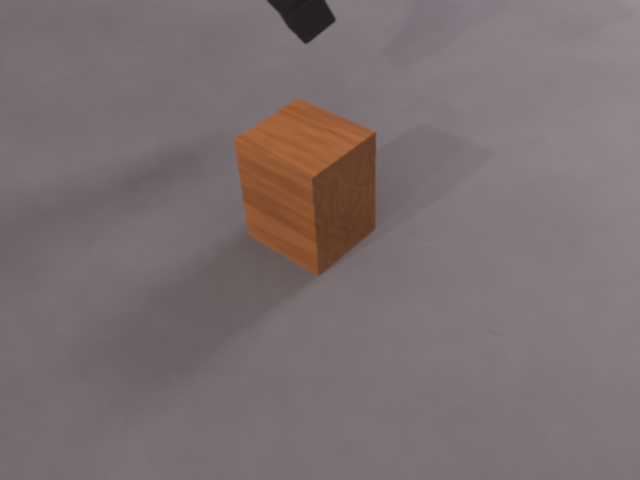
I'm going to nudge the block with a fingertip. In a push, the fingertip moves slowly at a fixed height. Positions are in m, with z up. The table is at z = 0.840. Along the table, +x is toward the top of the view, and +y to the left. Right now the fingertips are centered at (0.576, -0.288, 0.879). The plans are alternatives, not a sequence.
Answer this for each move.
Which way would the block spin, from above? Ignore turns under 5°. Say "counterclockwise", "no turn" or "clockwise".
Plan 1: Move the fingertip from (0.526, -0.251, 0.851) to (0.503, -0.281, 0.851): clockwise
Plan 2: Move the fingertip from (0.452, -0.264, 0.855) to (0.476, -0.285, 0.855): counterclockwise
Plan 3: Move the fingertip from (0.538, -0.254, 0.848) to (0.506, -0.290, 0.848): clockwise
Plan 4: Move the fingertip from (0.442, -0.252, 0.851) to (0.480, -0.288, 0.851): counterclockwise
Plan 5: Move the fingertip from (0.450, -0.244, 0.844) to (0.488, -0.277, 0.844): clockwise
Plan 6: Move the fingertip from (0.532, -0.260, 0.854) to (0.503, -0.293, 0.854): clockwise
